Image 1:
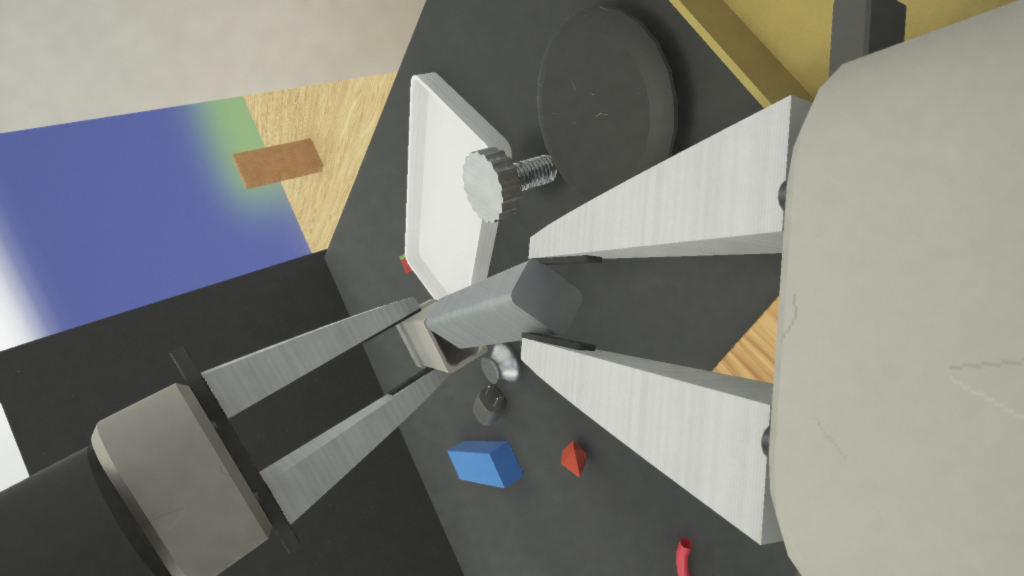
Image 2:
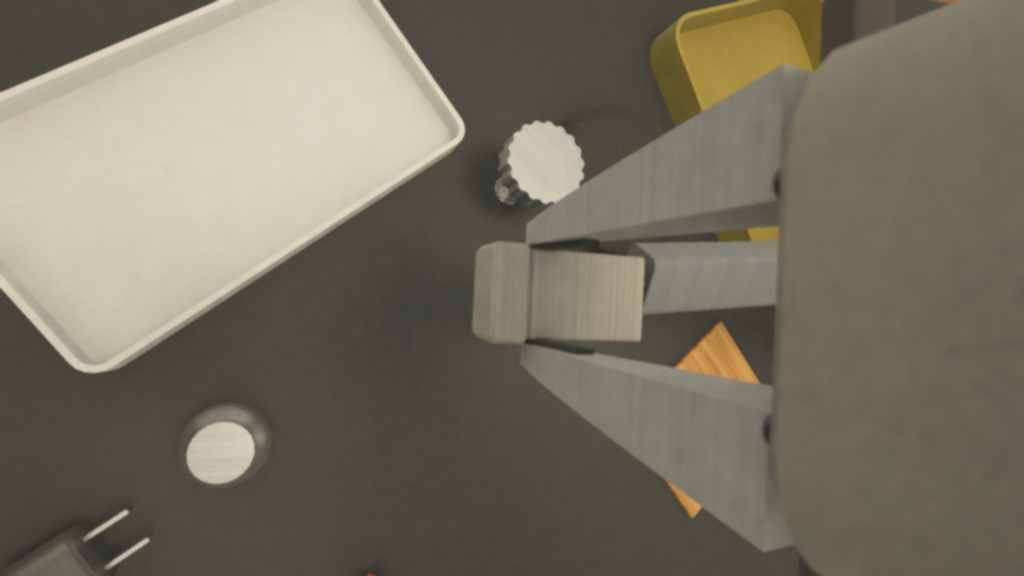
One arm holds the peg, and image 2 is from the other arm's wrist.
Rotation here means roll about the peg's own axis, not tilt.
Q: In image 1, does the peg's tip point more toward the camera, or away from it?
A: away
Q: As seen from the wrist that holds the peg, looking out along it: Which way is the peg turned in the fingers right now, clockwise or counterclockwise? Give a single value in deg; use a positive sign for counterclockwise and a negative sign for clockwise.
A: -29
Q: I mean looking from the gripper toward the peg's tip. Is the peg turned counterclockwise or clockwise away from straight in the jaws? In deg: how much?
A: clockwise, 29 degrees
